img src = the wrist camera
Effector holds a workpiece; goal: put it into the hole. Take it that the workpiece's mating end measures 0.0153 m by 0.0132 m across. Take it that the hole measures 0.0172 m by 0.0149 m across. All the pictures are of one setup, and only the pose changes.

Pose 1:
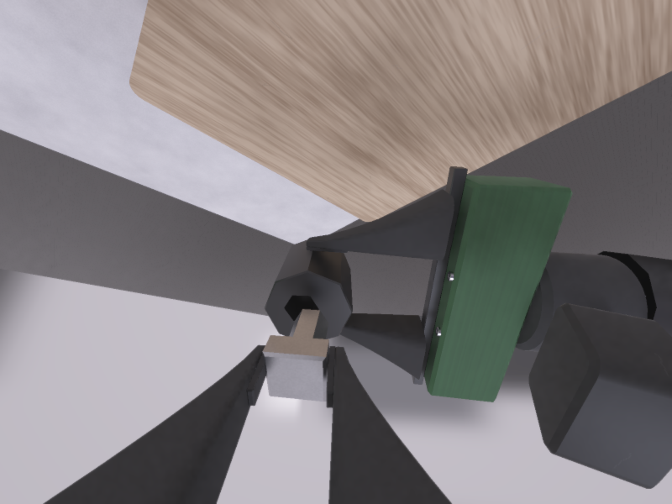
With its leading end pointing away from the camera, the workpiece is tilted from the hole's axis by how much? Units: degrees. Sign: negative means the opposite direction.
-2

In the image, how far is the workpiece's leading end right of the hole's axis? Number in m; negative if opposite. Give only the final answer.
0.0060

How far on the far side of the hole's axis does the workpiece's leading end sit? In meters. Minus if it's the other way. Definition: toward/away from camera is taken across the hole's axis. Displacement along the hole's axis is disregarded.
-0.0028
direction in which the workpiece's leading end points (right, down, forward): [0.11, -0.42, 0.90]

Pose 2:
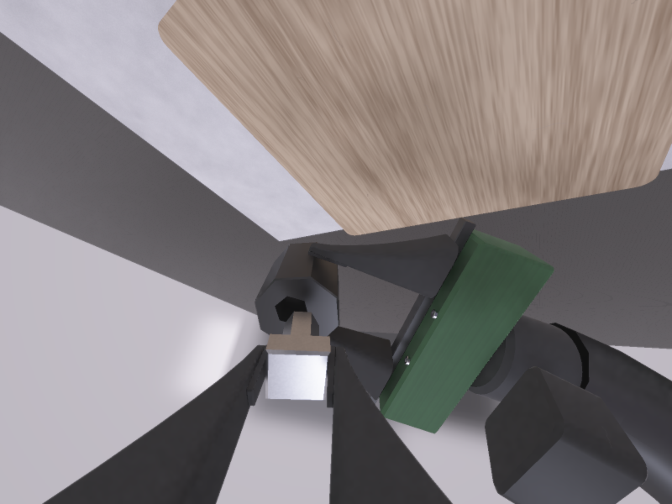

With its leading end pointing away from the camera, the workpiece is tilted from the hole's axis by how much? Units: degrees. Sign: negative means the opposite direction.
3

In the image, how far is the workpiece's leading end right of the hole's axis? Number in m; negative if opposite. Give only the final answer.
0.0060

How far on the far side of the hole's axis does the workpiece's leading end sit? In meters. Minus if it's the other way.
-0.0025
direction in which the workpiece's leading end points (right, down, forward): [-0.06, -0.35, 0.94]

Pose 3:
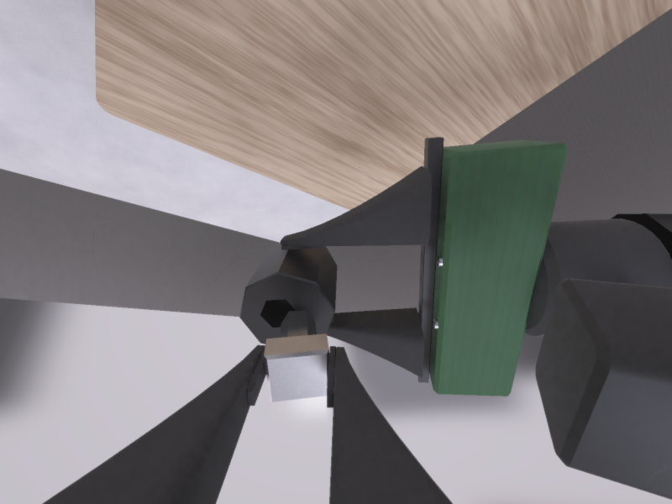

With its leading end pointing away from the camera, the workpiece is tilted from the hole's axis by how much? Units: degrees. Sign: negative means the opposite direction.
4

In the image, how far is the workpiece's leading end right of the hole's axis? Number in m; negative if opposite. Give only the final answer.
0.0094

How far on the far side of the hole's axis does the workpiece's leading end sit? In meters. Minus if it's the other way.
0.0009
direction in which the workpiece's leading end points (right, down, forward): [-0.13, -0.38, 0.91]

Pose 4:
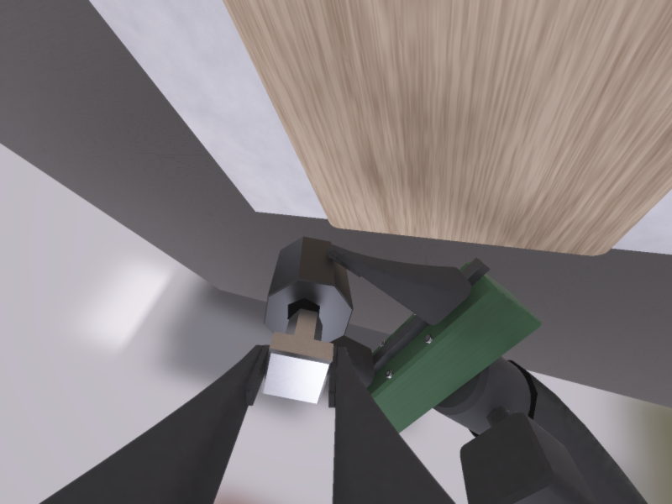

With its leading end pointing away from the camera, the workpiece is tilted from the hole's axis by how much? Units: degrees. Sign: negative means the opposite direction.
3

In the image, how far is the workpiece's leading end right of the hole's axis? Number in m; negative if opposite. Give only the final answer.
0.0015

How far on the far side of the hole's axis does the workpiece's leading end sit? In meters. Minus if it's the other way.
-0.0008
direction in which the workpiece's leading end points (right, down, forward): [0.02, -0.40, 0.91]

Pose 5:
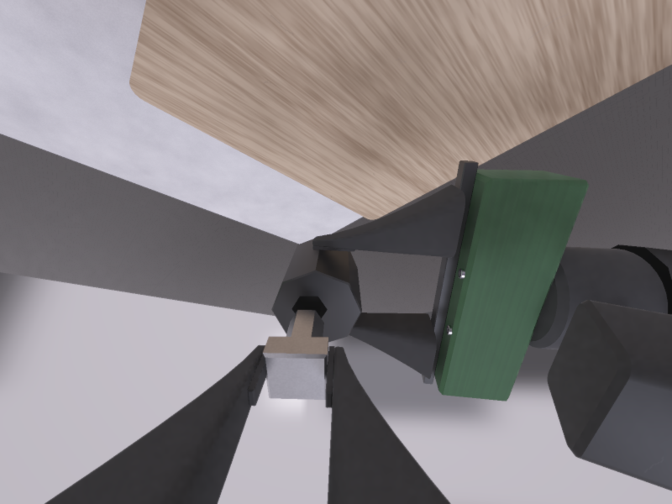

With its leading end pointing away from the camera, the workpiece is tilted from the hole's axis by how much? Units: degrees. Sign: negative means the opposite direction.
0

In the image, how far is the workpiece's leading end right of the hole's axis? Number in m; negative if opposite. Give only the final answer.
0.0000

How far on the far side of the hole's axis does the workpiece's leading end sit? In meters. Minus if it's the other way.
0.0000
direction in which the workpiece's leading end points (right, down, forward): [0.02, -0.40, 0.91]

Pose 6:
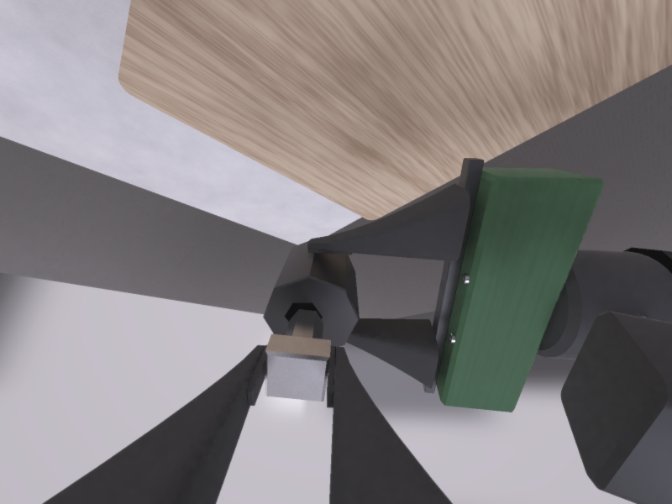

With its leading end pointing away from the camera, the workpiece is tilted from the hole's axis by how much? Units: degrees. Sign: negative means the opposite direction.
0

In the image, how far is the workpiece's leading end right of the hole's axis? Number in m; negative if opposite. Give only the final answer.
0.0019

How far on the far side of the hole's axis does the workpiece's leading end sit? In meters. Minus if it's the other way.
0.0015
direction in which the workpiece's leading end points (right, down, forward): [0.02, -0.40, 0.91]

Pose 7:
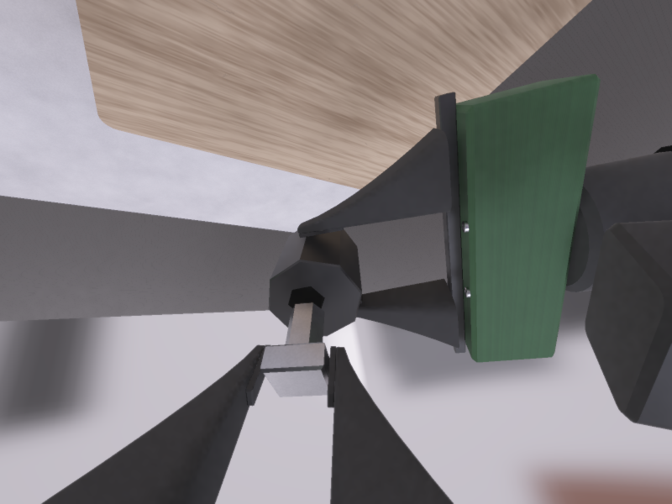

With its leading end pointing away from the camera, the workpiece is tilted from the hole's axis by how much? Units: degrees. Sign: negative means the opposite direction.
-13

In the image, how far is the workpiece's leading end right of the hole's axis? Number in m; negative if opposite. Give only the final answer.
0.0015

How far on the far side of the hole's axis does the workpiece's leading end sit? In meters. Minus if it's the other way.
0.0025
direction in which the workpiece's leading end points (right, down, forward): [0.02, -0.65, 0.76]

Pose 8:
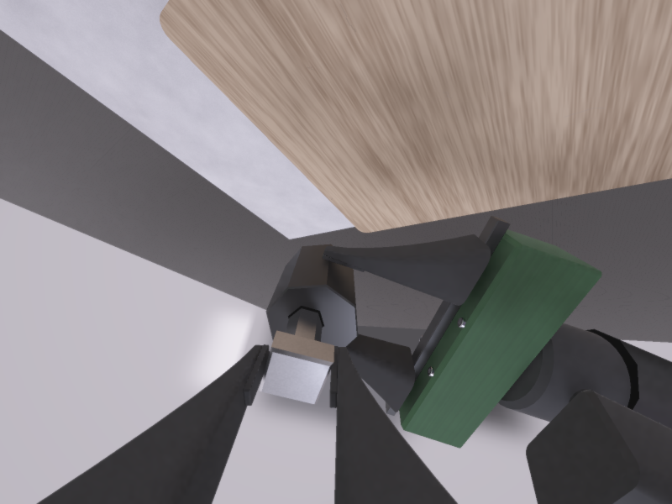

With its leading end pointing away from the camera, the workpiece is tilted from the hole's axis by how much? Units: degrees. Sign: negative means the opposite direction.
0

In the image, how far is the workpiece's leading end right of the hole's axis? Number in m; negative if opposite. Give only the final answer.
-0.0001

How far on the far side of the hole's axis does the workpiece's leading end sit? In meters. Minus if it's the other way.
-0.0004
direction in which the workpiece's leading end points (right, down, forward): [0.03, -0.40, 0.91]
